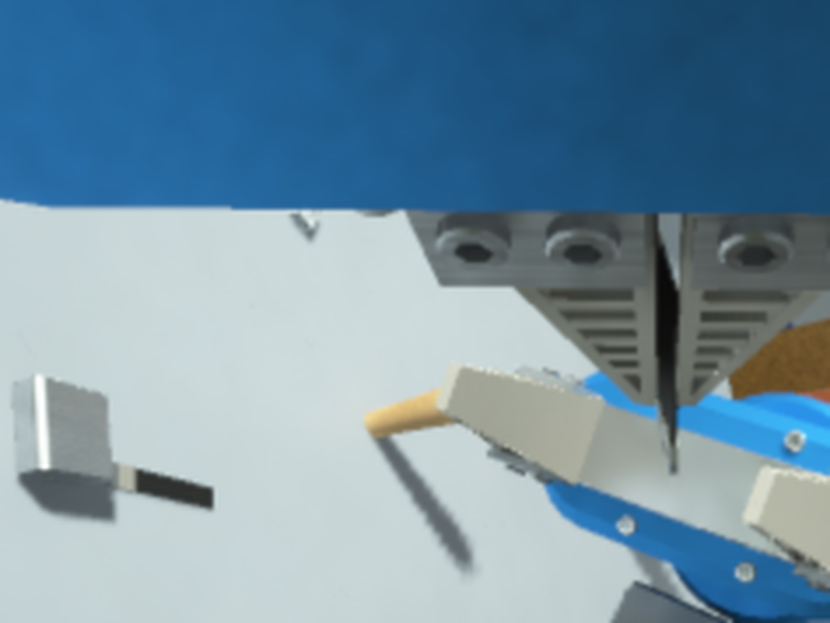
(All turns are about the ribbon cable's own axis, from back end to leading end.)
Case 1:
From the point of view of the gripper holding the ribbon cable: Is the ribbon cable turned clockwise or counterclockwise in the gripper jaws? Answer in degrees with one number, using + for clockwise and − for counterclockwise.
-15
